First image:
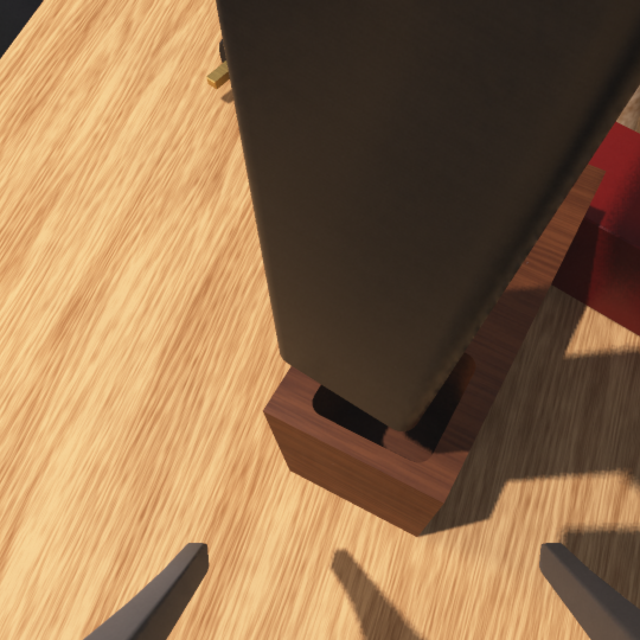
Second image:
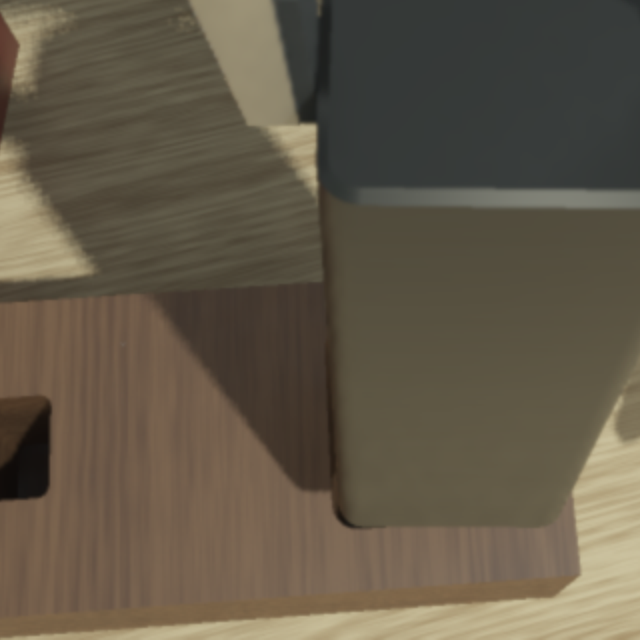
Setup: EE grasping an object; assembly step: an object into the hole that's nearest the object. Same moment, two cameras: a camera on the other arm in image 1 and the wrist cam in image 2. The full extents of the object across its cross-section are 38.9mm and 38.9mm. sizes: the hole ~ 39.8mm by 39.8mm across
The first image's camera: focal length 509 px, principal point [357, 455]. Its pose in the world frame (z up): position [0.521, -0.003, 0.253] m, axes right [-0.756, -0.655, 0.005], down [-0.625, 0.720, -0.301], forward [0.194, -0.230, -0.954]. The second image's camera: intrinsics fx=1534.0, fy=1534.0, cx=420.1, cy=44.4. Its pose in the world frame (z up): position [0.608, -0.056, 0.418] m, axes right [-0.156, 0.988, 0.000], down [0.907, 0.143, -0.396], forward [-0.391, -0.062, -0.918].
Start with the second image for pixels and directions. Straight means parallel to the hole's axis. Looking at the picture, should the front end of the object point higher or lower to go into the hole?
higher

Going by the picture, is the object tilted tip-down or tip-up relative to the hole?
tip-down

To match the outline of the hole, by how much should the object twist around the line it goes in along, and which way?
Anticlockwise, 4°.

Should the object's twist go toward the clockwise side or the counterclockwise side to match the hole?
counterclockwise

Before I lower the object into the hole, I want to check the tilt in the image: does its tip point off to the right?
No

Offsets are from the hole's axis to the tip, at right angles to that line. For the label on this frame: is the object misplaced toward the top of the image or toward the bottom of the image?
Bottom

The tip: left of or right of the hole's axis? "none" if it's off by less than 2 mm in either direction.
right

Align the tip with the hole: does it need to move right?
no

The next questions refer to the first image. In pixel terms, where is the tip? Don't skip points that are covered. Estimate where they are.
[380, 336]

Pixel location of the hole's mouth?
[395, 383]

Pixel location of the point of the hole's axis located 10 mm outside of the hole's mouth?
[397, 368]

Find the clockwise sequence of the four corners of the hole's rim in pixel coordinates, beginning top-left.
[367, 307], [480, 359], [425, 468], [306, 408]

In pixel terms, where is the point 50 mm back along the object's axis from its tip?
[418, 192]

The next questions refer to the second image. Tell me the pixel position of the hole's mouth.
[429, 418]

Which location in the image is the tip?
[449, 416]

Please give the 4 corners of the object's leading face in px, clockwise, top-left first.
[349, 317], [547, 319], [556, 522], [345, 520]

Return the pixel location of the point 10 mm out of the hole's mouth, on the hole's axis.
[429, 409]

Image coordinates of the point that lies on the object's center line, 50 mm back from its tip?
[465, 325]

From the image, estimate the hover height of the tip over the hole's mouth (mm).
28.8 mm

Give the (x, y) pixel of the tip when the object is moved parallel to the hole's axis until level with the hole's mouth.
[447, 442]

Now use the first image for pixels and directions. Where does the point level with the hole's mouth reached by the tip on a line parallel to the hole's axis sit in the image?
[376, 385]

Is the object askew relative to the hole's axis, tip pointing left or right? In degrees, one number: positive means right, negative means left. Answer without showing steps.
-5
